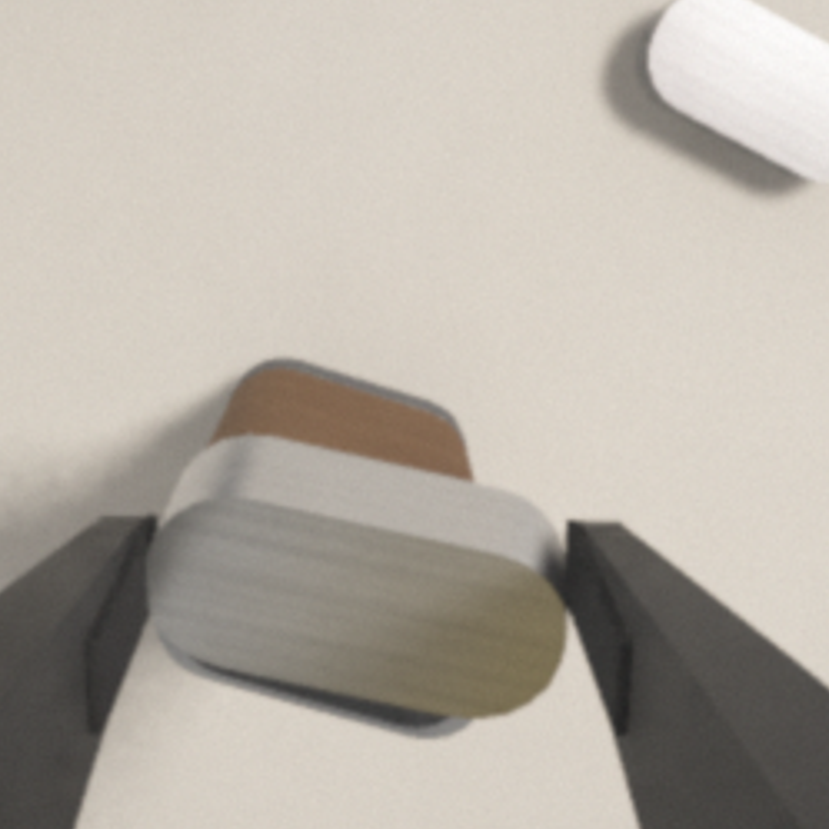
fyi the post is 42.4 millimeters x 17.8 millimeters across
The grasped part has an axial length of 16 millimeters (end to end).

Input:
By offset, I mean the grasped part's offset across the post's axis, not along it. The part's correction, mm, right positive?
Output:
-4 mm
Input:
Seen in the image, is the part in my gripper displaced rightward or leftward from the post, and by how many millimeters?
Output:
Rightward, 4 mm
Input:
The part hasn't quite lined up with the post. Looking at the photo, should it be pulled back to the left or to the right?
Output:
It should be pulled back to the left.
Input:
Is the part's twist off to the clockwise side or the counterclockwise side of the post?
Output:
counterclockwise
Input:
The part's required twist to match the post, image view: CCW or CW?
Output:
CW
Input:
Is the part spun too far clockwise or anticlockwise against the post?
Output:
anticlockwise
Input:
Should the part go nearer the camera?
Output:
No
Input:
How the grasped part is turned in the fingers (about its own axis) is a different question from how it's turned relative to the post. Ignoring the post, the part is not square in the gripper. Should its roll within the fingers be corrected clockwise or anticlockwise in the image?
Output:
Anticlockwise
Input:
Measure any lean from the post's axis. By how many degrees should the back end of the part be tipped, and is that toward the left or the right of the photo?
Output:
4.1°, toward the right.
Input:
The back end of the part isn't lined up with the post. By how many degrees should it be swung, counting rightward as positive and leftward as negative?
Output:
+4.1°
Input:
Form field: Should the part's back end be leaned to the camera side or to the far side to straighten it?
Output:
The back end should be leaned 12.7° to the camera side.
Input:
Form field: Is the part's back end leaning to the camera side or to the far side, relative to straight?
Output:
The back end leans 12.7° to the far side.
